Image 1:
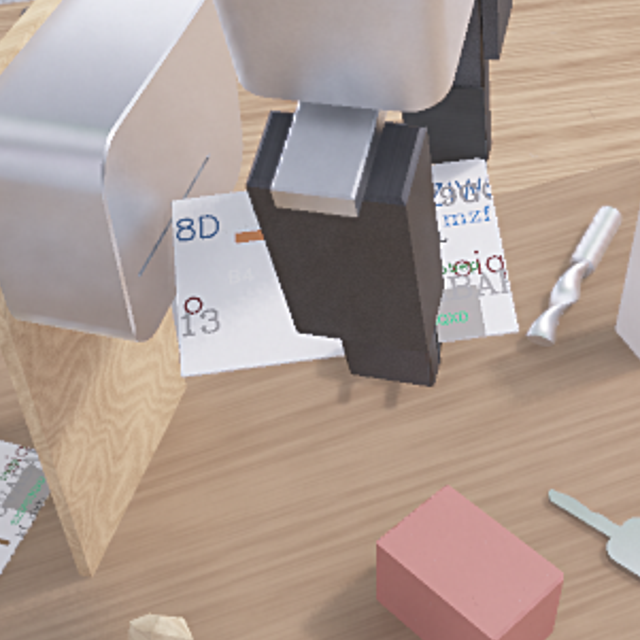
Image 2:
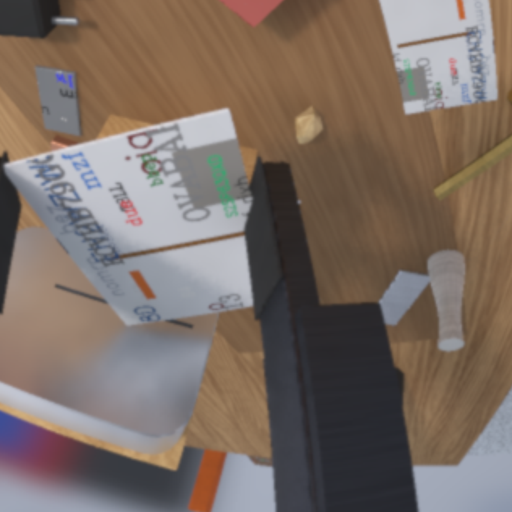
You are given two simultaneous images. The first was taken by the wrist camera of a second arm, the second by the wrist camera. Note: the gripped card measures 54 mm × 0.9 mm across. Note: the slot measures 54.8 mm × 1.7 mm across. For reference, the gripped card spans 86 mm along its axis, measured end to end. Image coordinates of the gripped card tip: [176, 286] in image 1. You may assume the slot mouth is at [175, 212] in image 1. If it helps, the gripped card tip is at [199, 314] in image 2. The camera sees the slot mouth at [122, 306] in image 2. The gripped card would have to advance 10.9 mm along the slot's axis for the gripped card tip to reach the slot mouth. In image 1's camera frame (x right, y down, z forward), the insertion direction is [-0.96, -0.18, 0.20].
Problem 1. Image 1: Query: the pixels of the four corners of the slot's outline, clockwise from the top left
[208, 154], [208, 159], [140, 277], [139, 272]
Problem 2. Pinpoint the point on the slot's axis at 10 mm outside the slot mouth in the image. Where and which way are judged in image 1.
[209, 218]
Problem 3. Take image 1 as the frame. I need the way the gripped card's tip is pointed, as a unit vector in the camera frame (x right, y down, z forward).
[-0.99, 0.13, 0.03]
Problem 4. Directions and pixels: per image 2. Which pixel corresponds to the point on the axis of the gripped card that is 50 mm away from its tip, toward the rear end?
[156, 233]
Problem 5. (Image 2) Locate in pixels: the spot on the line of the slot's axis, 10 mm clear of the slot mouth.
[122, 294]
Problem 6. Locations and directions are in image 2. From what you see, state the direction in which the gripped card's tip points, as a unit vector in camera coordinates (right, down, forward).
[0.30, 0.64, 0.70]
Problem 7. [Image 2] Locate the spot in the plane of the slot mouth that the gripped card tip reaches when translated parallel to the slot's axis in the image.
[195, 326]
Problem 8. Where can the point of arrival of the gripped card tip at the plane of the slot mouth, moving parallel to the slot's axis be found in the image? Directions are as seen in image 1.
[137, 279]
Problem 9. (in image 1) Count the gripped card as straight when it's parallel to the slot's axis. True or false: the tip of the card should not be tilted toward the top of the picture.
False
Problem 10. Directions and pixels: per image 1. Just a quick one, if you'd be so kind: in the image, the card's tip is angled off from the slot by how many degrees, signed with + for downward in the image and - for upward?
+17.2°
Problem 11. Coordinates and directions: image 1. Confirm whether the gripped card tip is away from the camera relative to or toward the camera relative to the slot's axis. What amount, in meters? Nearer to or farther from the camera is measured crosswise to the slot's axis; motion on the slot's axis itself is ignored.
toward, 0.020 m
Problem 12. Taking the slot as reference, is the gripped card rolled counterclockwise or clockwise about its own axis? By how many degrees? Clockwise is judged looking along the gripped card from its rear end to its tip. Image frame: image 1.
counterclockwise, 17.0°
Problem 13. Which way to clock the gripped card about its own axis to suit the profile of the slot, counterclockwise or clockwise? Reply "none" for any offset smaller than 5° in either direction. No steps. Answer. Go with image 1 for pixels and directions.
clockwise
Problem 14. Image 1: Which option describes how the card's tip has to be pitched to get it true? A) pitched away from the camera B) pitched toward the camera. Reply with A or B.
A
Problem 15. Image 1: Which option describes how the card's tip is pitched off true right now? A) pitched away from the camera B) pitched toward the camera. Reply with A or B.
B
